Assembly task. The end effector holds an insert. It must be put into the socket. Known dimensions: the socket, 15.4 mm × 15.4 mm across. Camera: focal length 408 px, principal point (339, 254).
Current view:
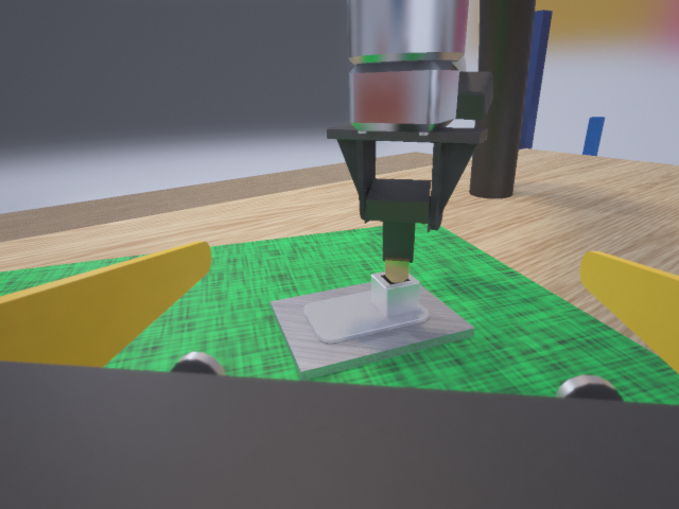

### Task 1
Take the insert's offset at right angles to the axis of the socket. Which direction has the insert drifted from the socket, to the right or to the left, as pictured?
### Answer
It has drifted to the right.

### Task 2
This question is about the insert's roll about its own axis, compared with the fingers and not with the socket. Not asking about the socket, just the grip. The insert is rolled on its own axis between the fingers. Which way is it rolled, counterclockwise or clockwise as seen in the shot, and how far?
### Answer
Counterclockwise, 16°

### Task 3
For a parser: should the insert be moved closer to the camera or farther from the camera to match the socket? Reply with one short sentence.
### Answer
It should be moved farther from the camera.

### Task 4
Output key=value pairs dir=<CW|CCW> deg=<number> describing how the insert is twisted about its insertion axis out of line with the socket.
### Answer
dir=CW deg=33

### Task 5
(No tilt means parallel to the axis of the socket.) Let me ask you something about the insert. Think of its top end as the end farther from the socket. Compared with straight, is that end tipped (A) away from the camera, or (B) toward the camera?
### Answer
B
